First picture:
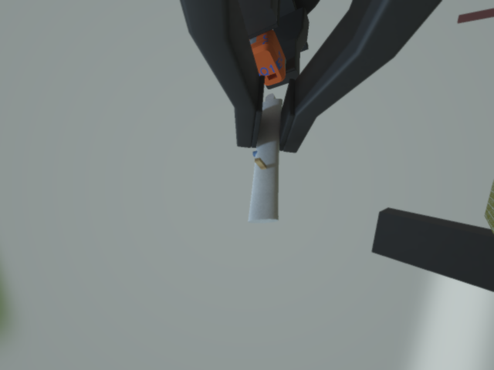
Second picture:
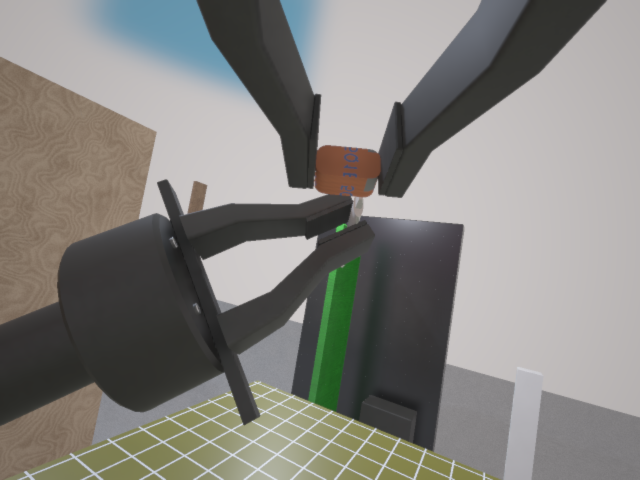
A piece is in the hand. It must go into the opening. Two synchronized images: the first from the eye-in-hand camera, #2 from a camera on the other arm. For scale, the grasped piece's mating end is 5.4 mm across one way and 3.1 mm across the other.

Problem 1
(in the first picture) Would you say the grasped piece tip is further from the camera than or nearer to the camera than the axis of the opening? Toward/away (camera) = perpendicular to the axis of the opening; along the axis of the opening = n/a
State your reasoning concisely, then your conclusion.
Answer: The first picture: tip at [270, 94], opening at [272, 76]
The second picture: tip at [360, 196], opening at [357, 186]
Let g be the gap along the axis, d the offset away from the first picture's camera, and s the offset to the right in the first picture
s ≈ -0.1 mm
In the first picture it looks 9.8 mm out along the axis: 0.65 g + 0.76 d = 9.8
In the second picture it looks 4.4 mm out along the axis: 0.59 g - 0.48 d + 0.65 s = 4.4
Solving: g = 10.6 mm, d = 3.8 mm
=> Further
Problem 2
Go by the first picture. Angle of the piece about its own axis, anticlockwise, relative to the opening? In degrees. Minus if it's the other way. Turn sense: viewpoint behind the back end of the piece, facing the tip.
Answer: 0
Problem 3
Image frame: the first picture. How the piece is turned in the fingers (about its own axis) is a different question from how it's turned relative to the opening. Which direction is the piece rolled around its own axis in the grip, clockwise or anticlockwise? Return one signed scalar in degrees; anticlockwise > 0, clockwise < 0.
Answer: 31
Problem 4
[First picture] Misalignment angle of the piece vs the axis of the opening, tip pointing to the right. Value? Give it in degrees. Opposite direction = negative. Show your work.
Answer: Tip at [270, 94]
50 mm back along its center line: [266, 167]
If it were straight, that would be at [266, 167]
The difference has a component of 0.1 px to the right
At about 1.99 px/mm, that's 0.1 / 1.99 = 0.1 mm
Its back end leans asin(0.1 / 50) = 0° that way
=> 0
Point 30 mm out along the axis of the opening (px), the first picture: [269, 115]
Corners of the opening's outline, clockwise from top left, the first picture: [266, 76], [275, 73], [277, 77], [268, 80]
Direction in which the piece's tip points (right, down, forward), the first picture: [0.09, -0.90, 0.44]
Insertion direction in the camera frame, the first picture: [0.09, -0.90, 0.44]
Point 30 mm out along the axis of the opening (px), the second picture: [348, 218]
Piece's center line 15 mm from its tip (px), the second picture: [356, 212]
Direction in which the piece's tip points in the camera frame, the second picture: [0.05, -0.43, -0.90]
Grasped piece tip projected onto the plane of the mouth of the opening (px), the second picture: [364, 184]
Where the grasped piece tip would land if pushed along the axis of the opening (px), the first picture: [271, 82]
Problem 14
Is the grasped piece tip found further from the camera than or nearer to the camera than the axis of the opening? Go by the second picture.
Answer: Further
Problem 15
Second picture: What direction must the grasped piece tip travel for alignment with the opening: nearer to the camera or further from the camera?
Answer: Nearer
